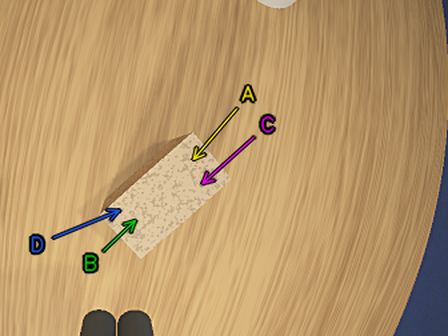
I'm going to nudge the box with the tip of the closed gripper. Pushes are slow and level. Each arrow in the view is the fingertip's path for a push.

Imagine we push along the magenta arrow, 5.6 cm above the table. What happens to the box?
It slides, and turns clockwise by about 10° (seen from above).
